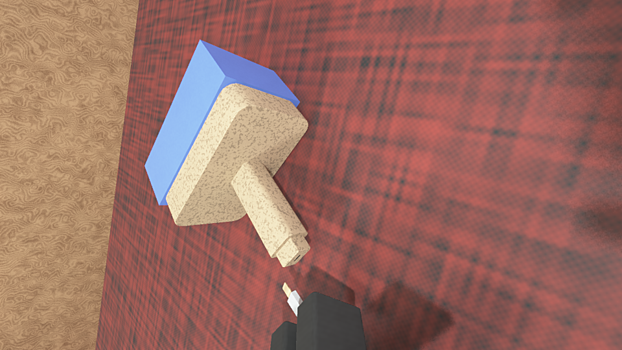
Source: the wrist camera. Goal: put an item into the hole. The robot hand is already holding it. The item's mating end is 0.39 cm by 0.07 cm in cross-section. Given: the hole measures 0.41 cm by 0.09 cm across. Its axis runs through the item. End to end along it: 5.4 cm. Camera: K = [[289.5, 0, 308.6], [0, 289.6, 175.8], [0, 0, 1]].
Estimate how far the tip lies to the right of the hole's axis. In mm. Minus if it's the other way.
-8.7
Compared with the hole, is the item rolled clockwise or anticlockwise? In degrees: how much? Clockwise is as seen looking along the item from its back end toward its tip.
Can't tell exactly from this view: somewhere between 3° clockwise and 39° anticlockwise. A closer look or another angle would help.
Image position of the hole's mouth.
[297, 258]
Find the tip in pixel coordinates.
[284, 284]
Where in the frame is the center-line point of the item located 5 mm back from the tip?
[291, 296]
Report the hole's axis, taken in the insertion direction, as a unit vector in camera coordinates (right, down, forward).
[-0.52, -0.71, 0.47]
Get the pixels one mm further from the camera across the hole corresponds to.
0.8
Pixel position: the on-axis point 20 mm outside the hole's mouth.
[327, 308]
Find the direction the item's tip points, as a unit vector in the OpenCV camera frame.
[-0.57, -0.60, 0.56]
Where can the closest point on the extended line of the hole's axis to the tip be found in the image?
[304, 269]
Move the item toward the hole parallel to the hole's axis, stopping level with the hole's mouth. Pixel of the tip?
[277, 272]
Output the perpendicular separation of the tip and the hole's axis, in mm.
9.1 mm
